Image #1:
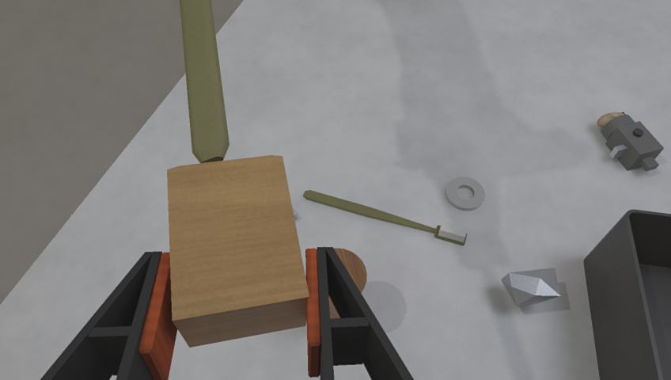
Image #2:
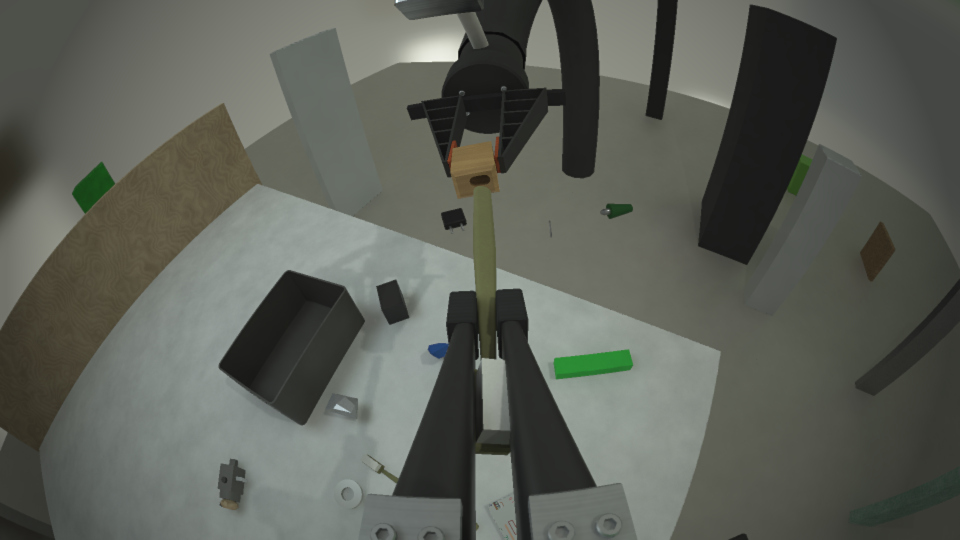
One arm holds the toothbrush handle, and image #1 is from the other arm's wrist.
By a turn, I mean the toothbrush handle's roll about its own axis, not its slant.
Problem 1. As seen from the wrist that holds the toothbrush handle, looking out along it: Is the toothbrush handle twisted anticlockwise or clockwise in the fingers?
Clockwise
